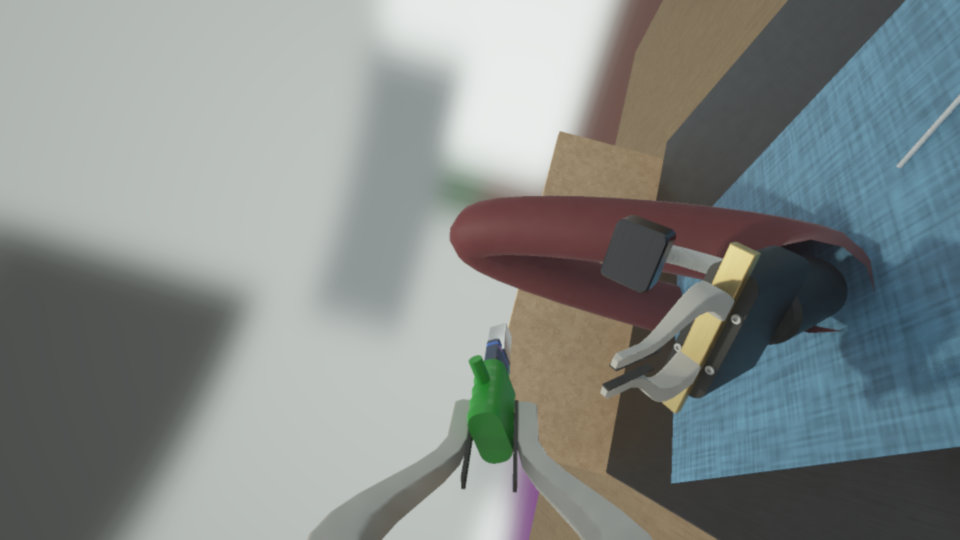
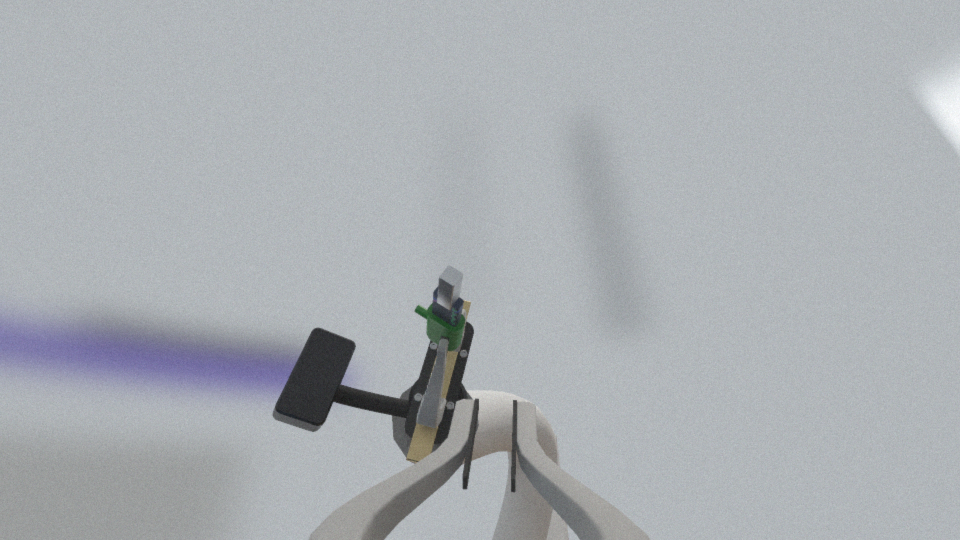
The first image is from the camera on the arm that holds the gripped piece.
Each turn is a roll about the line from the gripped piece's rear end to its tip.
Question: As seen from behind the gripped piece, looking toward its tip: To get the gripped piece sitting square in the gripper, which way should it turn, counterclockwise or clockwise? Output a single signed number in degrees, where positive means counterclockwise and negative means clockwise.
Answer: -19.2

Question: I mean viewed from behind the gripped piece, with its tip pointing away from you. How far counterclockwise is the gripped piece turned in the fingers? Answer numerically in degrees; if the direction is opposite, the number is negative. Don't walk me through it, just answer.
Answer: 19.2

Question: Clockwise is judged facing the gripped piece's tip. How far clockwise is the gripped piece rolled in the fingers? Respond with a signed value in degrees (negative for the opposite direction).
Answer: 19.2

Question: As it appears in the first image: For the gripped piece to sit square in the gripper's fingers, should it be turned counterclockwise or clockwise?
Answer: Clockwise
